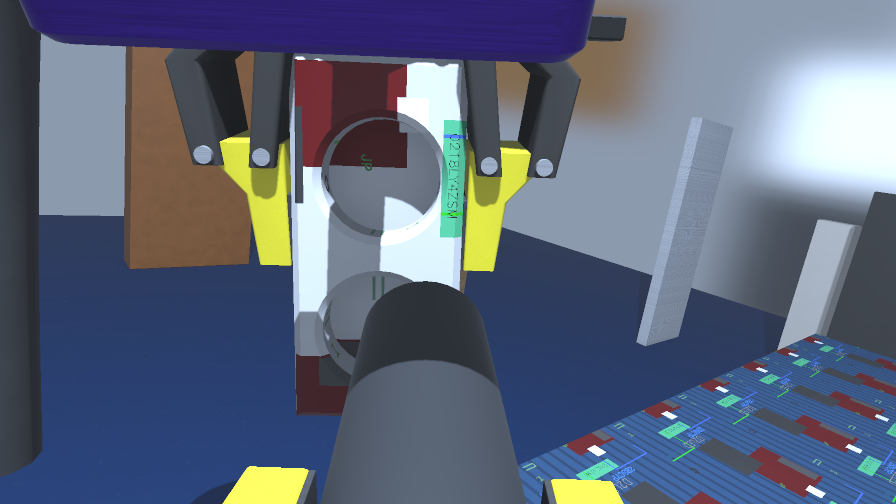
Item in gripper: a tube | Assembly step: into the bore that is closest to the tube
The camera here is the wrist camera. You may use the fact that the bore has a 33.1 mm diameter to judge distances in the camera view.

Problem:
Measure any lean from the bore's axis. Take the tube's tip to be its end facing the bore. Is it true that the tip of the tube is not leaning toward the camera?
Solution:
No
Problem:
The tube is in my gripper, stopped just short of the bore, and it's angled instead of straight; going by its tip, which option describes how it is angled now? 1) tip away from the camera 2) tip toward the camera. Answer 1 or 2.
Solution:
2
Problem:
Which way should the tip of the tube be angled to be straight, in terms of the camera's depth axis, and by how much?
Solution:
Away from the camera, 7°
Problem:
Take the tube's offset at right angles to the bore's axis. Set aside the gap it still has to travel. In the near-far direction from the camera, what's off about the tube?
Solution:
It's too near the camera.
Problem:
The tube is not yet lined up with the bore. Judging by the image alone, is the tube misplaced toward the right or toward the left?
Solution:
Toward the right
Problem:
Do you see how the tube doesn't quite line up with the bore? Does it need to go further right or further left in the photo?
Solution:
It needs to go further left.
